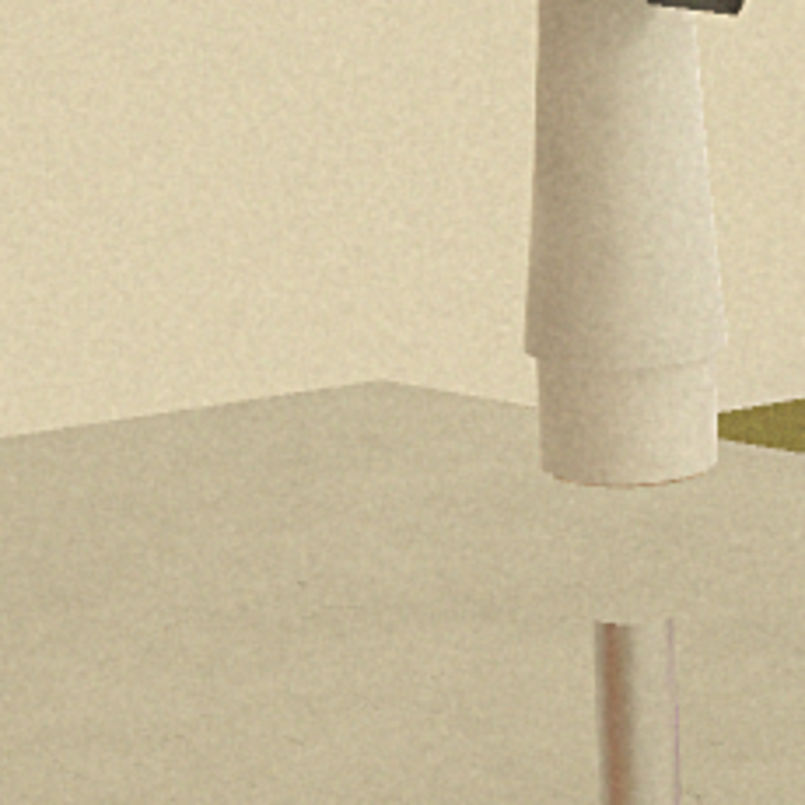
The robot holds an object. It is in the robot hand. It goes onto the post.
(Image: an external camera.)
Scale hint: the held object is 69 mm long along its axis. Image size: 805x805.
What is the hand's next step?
Swing the object's tail end 5° farther from the camera, pivoting on its bottom. Shift the object 1.2 mm farther from the camera. Then slide it straight on.
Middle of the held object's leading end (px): (628, 464)
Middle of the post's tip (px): (633, 614)
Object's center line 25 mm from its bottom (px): (617, 84)
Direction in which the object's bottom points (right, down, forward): [0.02, 0.98, 0.21]
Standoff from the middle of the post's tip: 10.2 mm
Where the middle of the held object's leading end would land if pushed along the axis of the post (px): (634, 618)
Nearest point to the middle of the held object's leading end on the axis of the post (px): (628, 461)
